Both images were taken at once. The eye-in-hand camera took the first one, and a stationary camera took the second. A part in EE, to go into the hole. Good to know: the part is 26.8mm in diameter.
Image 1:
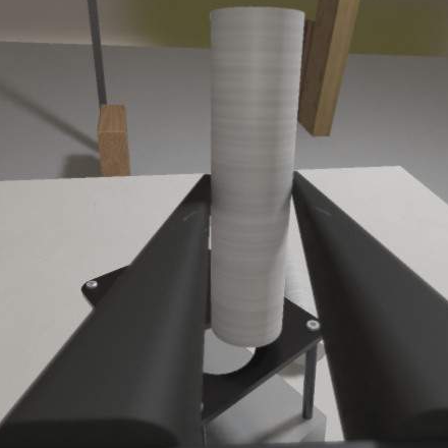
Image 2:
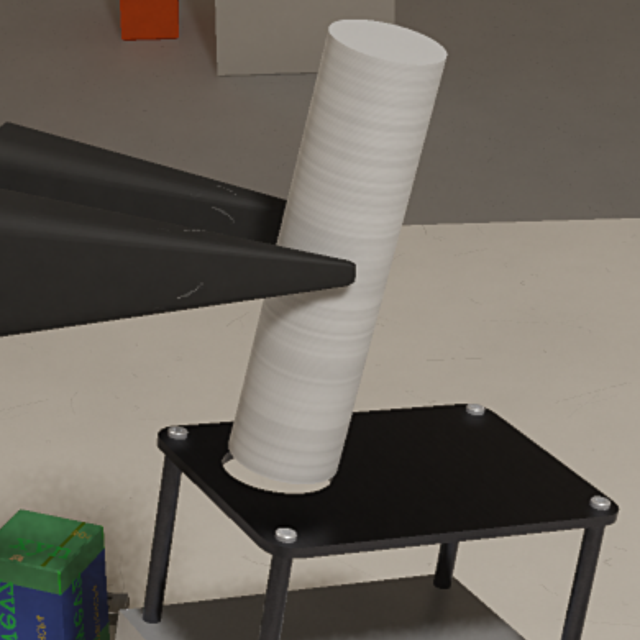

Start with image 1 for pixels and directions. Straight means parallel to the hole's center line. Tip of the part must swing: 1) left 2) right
2
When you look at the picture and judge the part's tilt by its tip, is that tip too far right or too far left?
The tip is too far left.
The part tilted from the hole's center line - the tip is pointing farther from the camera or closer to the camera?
closer
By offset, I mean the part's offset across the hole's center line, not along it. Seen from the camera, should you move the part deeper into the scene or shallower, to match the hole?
Shallower
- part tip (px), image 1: (246, 324)
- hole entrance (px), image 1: (219, 345)
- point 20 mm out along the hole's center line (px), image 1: (216, 304)
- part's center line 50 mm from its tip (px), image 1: (250, 199)
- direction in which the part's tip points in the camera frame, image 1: [-0.02, 0.94, 0.35]
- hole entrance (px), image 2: (277, 468)
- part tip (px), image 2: (283, 455)
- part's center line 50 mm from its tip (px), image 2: (330, 268)
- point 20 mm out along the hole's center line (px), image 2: (289, 394)
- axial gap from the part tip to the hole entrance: 8.3 mm
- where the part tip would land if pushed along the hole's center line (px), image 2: (278, 486)
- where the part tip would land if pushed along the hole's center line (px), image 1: (246, 341)
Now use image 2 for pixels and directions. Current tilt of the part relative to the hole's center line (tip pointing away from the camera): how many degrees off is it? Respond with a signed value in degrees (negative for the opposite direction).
4
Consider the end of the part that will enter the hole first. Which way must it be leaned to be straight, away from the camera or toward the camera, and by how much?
Toward the camera, 4°
